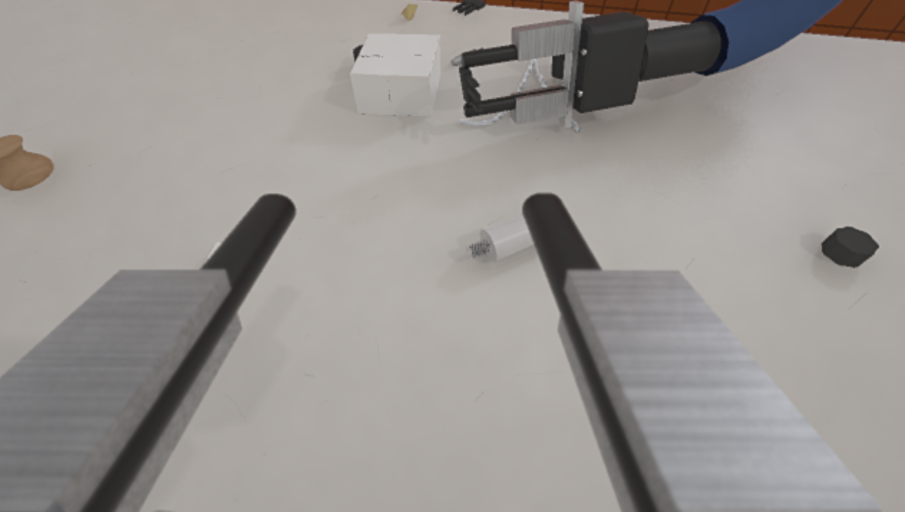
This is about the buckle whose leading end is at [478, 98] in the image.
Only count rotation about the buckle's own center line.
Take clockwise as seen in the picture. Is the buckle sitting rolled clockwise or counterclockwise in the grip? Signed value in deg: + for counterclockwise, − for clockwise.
7
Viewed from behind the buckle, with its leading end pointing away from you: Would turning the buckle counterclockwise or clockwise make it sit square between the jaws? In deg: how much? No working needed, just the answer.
counterclockwise, 7 degrees
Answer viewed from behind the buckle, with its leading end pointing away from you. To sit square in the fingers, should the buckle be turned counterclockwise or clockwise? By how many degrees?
counterclockwise, 7 degrees
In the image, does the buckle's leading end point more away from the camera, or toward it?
toward
